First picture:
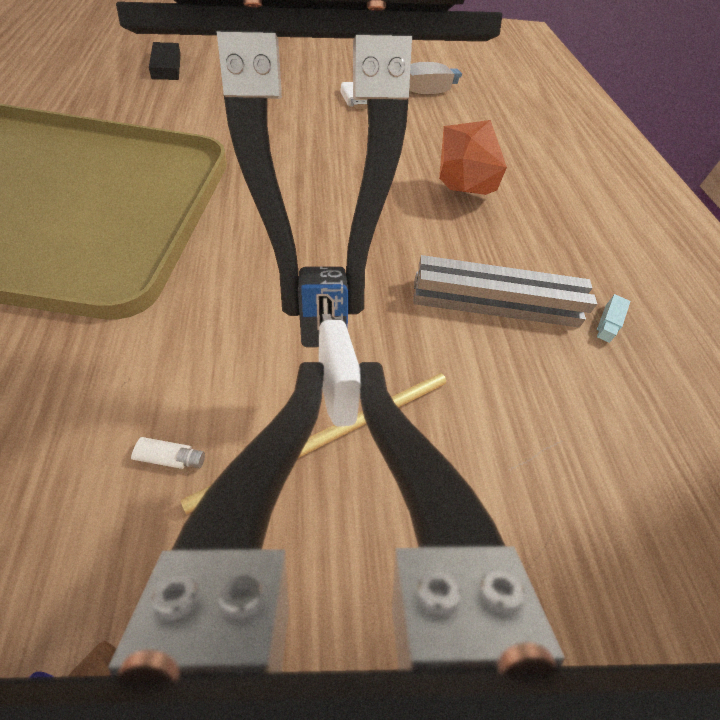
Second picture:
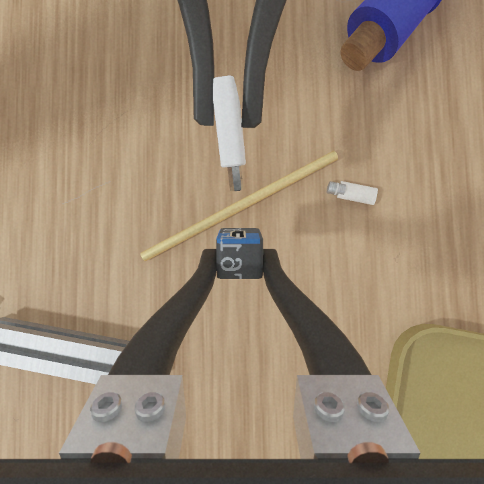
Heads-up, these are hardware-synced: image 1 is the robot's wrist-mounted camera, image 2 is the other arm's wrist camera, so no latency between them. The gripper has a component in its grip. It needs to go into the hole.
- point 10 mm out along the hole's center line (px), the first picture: (326,327)
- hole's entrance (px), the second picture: (237,234)
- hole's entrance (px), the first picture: (325,312)
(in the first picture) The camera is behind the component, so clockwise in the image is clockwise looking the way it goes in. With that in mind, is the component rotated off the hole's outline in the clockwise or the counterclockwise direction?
It's rotated off in the clockwise direction.
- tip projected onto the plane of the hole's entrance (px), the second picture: (236,235)
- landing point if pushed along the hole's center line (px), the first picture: (326,302)
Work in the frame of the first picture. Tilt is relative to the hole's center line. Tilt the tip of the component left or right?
Right
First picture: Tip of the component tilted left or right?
Left
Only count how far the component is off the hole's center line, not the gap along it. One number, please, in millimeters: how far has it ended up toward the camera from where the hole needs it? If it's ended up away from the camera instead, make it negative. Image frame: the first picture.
+4.2 mm
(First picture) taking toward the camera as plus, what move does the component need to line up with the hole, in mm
-4.2 mm
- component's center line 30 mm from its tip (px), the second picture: (227,107)
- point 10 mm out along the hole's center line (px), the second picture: (237,210)
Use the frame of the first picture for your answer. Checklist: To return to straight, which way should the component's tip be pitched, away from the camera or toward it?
The tip should be pitched 3° toward the camera.
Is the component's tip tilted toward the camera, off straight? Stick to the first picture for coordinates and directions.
No.
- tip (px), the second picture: (236,189)
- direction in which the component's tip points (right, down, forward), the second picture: [0.11, 0.96, 0.26]
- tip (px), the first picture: (327,331)
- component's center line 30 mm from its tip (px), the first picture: (341,385)
